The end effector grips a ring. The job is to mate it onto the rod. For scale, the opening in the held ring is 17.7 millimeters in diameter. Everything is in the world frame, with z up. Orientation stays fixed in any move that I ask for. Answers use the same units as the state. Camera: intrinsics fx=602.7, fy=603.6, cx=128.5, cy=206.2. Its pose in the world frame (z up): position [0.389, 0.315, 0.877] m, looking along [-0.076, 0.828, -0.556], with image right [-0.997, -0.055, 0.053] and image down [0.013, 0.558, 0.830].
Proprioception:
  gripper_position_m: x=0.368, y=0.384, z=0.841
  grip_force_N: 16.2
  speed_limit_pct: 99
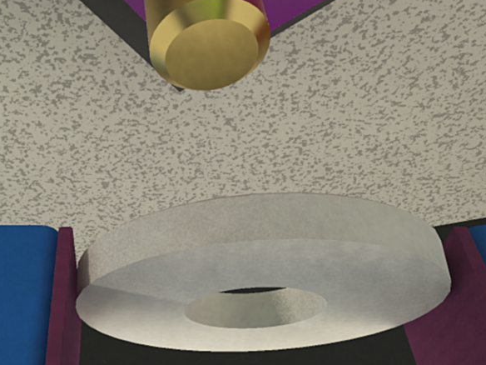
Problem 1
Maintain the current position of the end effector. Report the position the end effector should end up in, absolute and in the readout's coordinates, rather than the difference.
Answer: x=0.368, y=0.384, z=0.841
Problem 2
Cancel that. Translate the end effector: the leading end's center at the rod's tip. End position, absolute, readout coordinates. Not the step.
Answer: x=0.372, y=0.372, z=0.814
